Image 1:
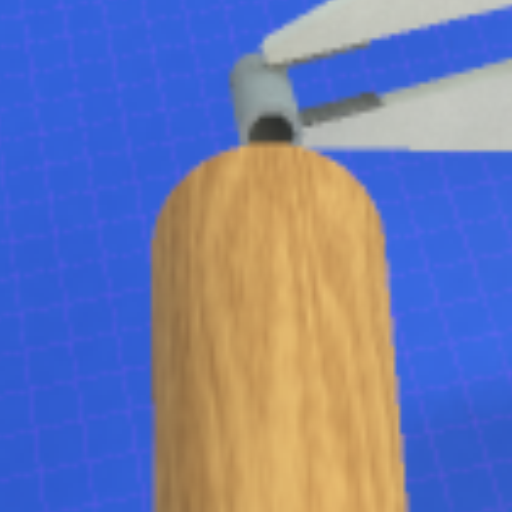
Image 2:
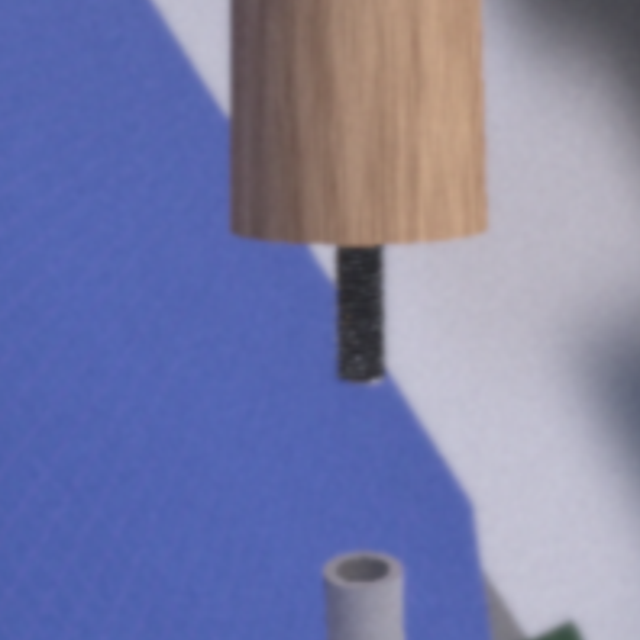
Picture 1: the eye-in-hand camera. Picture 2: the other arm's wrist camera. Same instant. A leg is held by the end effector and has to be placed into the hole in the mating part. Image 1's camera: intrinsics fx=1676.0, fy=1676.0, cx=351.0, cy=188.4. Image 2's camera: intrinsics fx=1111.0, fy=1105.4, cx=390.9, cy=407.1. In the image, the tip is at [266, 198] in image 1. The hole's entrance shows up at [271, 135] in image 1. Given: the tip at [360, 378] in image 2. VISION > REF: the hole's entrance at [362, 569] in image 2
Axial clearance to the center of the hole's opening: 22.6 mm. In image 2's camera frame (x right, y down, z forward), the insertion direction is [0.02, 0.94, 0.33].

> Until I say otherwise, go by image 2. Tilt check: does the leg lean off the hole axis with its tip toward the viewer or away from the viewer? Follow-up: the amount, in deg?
toward, 3 degrees
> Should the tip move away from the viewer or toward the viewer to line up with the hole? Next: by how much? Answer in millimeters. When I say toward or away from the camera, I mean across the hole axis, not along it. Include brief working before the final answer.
Image 2: tip at [360, 378], hole at [362, 569]
Image 1: tip at [266, 198], hole at [271, 135]
Let g be the gap along the axis, d the offset away from image 2's camera, and s the offset to the right in image 2
s ≈ 0.5 mm
In image 2 it looks 21.2 mm out along the axis: 0.89 g + 0.46 d = 21.2
In image 1 it looks -2.4 mm across the axis (right is positive): -1.0 d + 0.01 s = -2.4
Solving: g = 22.6 mm, d = 2.4 mm
=> toward, 2.4 mm
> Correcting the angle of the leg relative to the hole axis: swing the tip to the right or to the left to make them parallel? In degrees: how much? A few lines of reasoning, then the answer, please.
Tip at [360, 378]
30 mm back along its center line: [357, 101]
If it were straight, that would be at [352, 101]
The difference has a component of 5.0 px to the right
At about 9.68 px/mm, that's 5.0 / 9.68 = 0.5 mm
Its tail end leans asin(0.5 / 30) = 1° that way, so its tip points to the left
=> right, 1 degree
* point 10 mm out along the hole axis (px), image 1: [277, 161]
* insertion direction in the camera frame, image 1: [-0.12, -0.38, 0.92]
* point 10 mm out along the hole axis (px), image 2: [360, 491]
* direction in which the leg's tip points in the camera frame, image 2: [0.00, 0.96, 0.27]
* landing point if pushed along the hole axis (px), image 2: [366, 560]
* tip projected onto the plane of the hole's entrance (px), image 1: [254, 135]
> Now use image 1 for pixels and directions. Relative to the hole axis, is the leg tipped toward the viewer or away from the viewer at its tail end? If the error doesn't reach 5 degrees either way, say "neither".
neither
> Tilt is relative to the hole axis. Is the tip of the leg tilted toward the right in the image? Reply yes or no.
yes
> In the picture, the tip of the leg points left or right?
right
